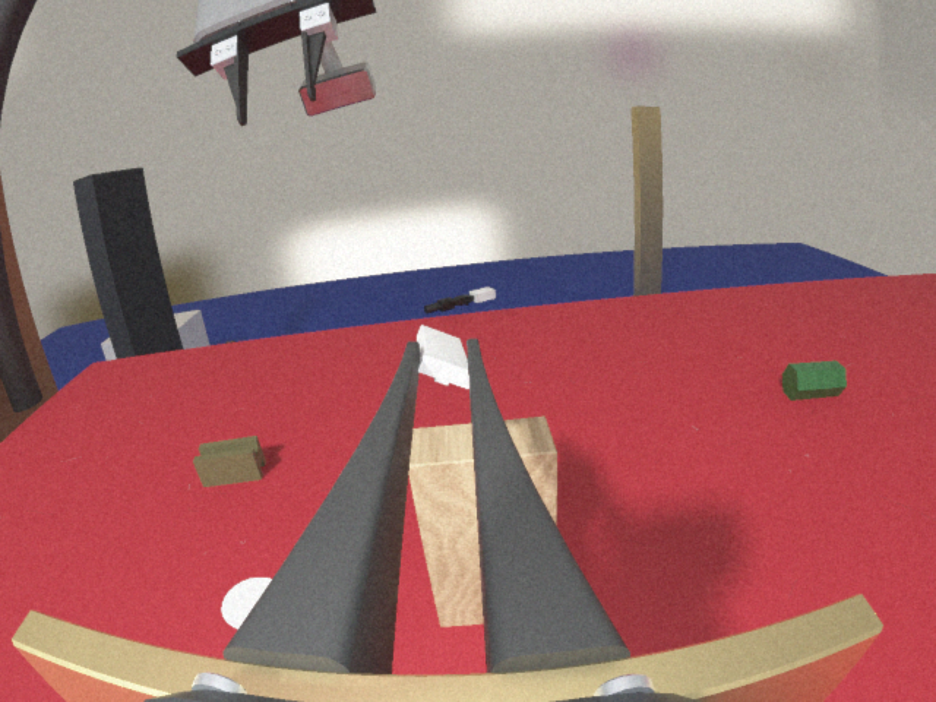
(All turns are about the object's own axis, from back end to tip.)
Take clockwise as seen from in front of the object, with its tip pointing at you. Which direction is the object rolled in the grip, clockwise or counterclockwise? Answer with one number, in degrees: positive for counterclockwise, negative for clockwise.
26
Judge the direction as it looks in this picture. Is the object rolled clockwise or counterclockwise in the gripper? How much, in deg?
clockwise, 26°
